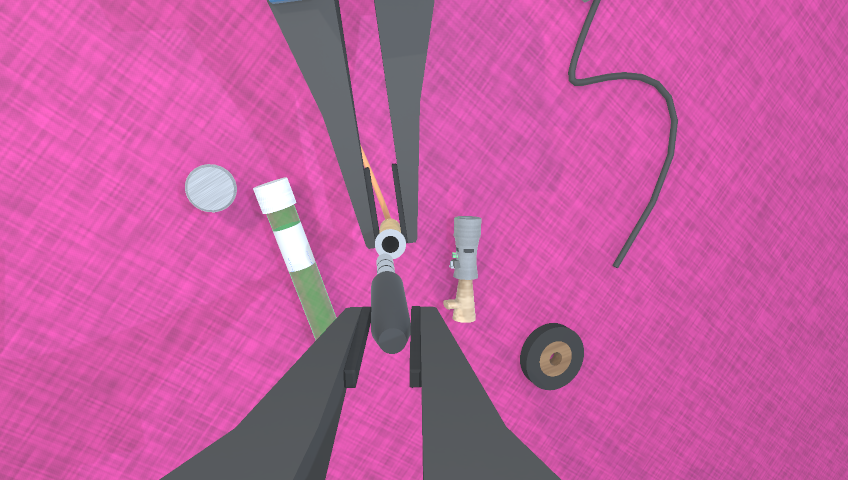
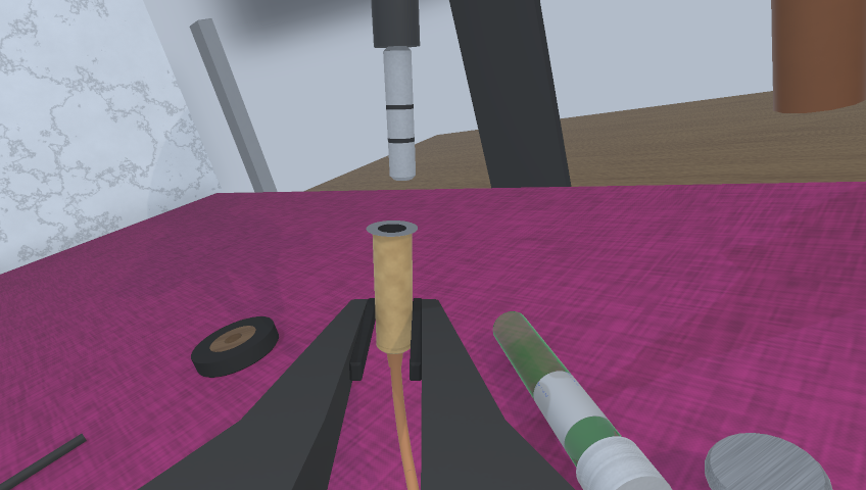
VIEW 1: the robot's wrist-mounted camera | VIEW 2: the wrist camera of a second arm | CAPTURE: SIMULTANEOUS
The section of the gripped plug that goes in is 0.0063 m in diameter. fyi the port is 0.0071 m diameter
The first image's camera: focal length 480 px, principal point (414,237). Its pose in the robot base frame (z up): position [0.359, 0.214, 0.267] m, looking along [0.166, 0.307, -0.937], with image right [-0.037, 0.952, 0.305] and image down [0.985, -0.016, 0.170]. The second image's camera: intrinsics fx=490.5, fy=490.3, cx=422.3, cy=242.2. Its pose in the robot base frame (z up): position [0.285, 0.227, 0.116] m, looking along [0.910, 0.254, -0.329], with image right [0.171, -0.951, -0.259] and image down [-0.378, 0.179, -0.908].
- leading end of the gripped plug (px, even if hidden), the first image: (384,260)
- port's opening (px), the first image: (390,244)
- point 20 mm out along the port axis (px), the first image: (390,256)
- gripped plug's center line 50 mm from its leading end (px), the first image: (389,309)
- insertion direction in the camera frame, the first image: [-0.05, -0.22, 0.98]
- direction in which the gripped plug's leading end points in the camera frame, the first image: [-0.09, -0.23, 0.97]
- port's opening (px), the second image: (392,228)
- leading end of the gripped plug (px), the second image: (403,178)
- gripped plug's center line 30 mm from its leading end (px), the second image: (396,46)
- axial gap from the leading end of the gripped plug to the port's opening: 12 mm
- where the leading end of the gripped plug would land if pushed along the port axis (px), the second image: (403,224)
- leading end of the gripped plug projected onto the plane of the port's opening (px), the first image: (385,253)
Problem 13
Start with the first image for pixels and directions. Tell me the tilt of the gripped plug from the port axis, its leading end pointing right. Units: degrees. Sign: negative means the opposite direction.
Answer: -2
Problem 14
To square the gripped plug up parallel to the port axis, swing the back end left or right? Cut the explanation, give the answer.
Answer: left
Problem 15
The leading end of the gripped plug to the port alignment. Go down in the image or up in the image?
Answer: up
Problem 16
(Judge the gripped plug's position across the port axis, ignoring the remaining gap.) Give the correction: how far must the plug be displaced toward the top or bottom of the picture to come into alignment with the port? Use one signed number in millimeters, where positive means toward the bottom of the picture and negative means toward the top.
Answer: -4 mm
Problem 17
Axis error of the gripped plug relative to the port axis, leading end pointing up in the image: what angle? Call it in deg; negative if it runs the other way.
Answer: 1
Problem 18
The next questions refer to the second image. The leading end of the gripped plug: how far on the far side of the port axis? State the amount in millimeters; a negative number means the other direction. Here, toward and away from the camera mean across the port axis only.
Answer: 3
